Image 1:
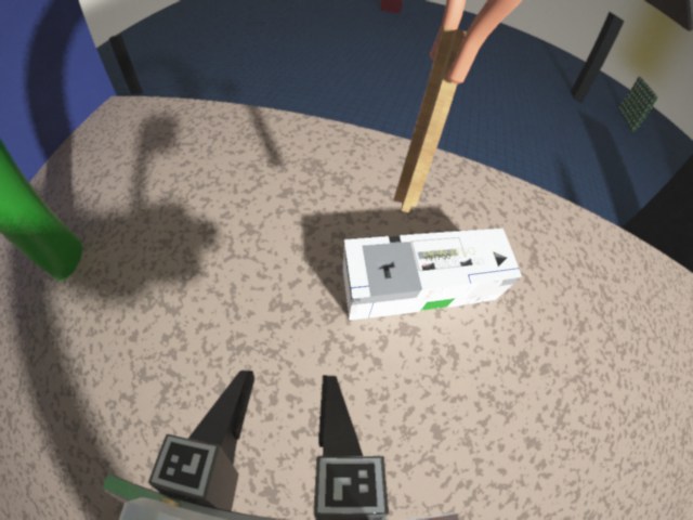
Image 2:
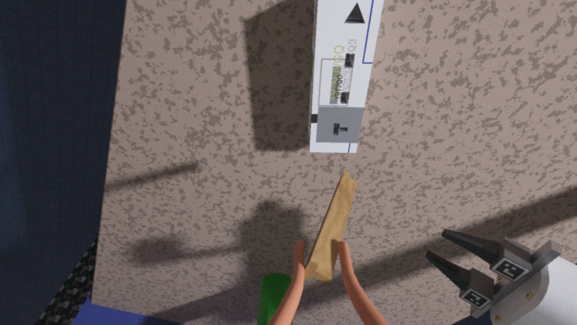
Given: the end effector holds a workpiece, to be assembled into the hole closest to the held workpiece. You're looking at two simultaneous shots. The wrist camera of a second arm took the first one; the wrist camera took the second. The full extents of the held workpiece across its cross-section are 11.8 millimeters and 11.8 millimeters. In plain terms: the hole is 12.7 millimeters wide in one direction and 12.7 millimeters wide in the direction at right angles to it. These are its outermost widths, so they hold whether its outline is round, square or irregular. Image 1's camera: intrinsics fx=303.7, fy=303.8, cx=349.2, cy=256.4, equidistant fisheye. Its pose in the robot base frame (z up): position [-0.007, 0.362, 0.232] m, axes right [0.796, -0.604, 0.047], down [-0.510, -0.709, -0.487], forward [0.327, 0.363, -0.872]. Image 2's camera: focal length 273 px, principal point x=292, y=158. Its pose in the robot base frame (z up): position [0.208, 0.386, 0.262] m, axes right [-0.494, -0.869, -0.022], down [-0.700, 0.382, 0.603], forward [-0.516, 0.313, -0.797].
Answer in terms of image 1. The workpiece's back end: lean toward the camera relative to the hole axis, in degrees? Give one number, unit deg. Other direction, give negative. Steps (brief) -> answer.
If it were straight, the workpiece would be seen about 41° from end-on
It's seen about 62° from end-on
Its back end leans 62 - 41 = 21° away from the camera, so its tip points toward the camera
So: -21
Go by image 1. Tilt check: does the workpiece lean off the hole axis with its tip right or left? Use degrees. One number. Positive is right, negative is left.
-1
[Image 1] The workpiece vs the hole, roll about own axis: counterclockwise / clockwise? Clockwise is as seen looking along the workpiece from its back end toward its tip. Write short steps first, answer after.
Across its tip, its midline runs from x=393, y=202 to x=416, y=208
Matched to the hole, that would run from x=394, y=204 to x=415, y=206
So it's rolled about 17° clockwise
So: clockwise
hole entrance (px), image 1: x=386, y=270
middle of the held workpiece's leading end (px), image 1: x=404, y=205
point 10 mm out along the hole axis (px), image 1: x=388, y=263
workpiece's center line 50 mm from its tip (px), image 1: x=435, y=111
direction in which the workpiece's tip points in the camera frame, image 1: [-0.18, 0.74, 0.64]
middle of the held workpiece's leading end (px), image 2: x=348, y=180
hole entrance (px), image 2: x=340, y=129
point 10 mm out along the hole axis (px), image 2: x=341, y=135
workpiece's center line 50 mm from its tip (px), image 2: x=334, y=223
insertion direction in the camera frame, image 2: [0.02, -0.60, 0.80]
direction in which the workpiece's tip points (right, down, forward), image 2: [0.33, -0.41, 0.85]
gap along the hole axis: 68.2 mm
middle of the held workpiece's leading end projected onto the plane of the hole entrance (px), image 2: x=338, y=130
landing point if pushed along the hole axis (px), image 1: x=385, y=267
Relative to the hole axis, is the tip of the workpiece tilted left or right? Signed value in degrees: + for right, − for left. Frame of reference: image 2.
+14
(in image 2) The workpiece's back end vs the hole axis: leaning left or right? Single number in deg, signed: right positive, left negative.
-14
